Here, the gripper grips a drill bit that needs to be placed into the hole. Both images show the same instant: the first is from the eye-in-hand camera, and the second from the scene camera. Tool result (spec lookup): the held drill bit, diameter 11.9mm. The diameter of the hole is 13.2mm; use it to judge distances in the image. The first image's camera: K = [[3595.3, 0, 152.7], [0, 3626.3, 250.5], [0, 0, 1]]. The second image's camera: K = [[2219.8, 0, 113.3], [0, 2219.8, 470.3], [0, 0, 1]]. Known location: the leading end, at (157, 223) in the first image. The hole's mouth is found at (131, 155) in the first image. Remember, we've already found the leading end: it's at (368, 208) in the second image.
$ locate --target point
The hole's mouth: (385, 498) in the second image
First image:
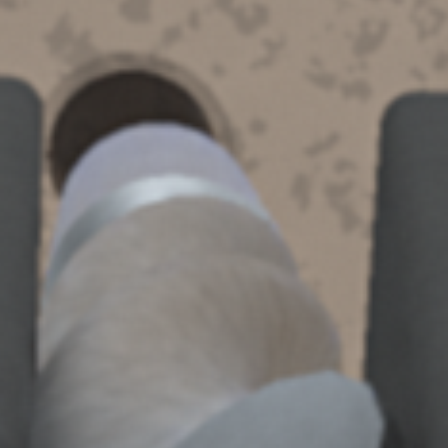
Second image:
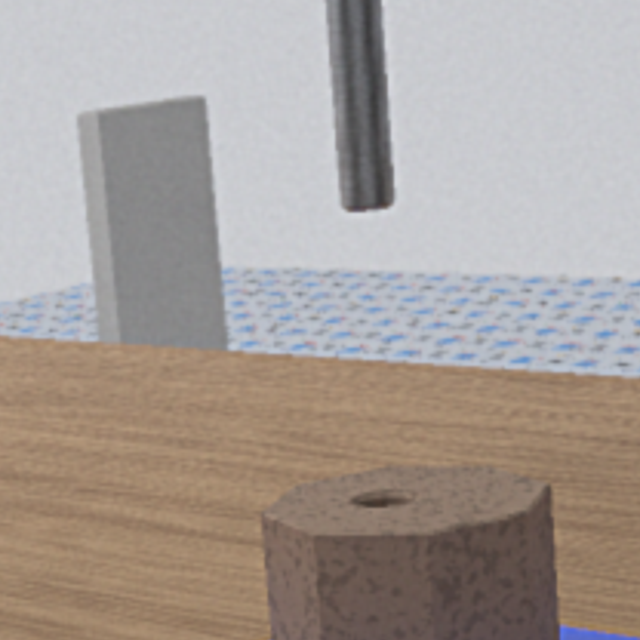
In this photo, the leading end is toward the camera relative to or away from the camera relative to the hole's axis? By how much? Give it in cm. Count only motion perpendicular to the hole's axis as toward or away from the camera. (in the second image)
0.11 cm away
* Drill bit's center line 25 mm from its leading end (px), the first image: (164, 258)
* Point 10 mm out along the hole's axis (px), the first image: (132, 162)
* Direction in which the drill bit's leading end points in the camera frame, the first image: [-0.01, -0.08, 1.00]
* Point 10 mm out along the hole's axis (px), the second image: (382, 454)
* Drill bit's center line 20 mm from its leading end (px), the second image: (361, 115)
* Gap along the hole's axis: 6.39 cm
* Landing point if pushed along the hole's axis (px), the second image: (389, 496)
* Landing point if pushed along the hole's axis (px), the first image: (147, 164)

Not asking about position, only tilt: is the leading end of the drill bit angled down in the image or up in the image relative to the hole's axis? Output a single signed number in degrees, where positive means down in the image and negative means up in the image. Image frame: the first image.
-0.2
